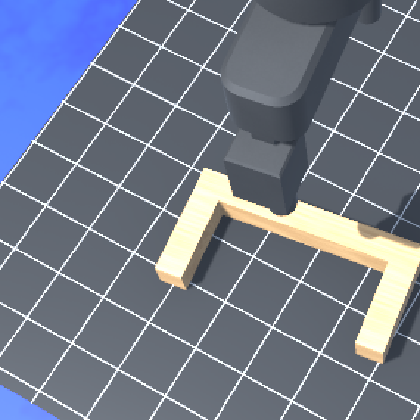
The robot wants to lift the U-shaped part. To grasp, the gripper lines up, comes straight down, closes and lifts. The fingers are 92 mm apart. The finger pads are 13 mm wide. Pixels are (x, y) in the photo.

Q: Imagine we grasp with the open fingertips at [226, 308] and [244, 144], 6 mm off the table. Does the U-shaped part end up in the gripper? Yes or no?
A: Yes
